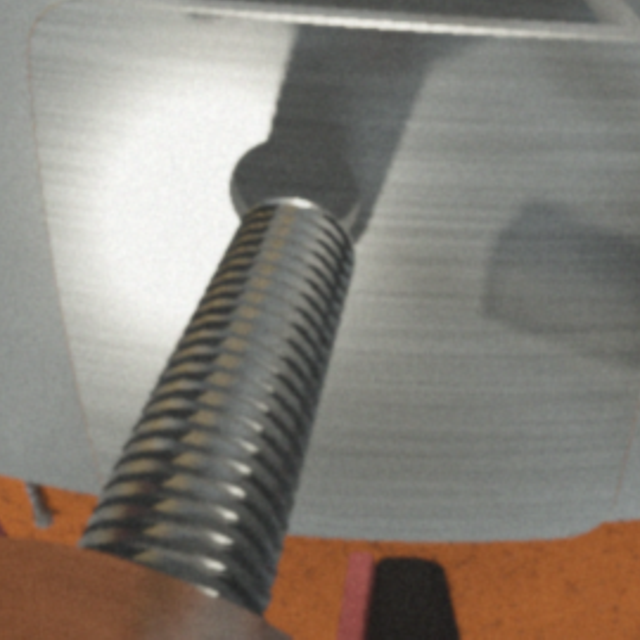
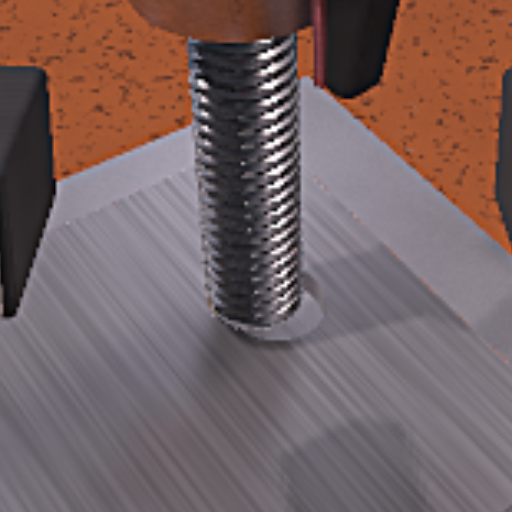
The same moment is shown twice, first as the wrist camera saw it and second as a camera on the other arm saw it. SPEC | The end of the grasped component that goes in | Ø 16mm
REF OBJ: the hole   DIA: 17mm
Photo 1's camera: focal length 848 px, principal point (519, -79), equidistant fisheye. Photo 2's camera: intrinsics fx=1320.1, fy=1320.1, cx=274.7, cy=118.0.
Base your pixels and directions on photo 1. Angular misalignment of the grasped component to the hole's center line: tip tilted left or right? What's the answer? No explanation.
right
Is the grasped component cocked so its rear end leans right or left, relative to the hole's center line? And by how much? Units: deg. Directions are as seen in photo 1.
left, 5.6 degrees
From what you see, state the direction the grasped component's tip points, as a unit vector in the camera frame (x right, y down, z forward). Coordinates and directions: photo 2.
[0.03, 0.80, 0.59]
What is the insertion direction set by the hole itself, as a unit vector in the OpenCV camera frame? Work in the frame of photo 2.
[-0.05, 0.76, 0.65]
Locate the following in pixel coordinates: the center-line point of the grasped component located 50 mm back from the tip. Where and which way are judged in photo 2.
(241, 38)
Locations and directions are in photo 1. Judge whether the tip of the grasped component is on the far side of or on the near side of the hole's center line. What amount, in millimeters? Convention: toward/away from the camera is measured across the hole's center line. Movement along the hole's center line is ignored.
far side, 4.8 mm
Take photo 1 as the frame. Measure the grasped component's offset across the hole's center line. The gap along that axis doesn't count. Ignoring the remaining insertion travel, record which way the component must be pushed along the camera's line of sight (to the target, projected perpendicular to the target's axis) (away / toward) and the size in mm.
Toward, 4.8 mm
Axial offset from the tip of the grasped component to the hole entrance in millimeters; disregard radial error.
4.6 mm
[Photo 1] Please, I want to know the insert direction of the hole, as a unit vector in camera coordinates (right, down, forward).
[-0.13, -0.19, 0.97]
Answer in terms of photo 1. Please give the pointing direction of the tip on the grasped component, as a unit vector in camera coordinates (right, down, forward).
[-0.02, -0.20, 0.98]
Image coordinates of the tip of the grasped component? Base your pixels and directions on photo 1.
(295, 248)
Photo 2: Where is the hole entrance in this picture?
(275, 300)
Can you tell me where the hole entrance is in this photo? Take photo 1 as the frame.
(292, 195)
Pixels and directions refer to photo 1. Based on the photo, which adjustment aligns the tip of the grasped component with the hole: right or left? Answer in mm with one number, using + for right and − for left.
-1.7
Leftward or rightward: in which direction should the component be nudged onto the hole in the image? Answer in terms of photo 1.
Leftward
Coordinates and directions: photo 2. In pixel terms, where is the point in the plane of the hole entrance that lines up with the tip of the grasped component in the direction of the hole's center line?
(253, 316)
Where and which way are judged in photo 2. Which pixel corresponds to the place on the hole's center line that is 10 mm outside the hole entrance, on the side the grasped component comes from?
(278, 259)
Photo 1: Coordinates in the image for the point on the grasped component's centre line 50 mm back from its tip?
(174, 573)
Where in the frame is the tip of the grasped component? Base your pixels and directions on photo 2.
(254, 297)
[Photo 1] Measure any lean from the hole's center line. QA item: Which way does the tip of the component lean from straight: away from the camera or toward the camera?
The tip leans 2.2° toward the camera.
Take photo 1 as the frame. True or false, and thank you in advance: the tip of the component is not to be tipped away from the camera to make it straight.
False
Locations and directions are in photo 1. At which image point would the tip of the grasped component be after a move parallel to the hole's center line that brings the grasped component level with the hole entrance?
(299, 229)
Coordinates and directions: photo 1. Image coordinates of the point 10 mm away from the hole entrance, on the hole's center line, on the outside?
(283, 237)
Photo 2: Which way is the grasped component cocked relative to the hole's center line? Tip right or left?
right
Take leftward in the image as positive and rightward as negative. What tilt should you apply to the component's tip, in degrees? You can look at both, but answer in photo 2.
4.5°
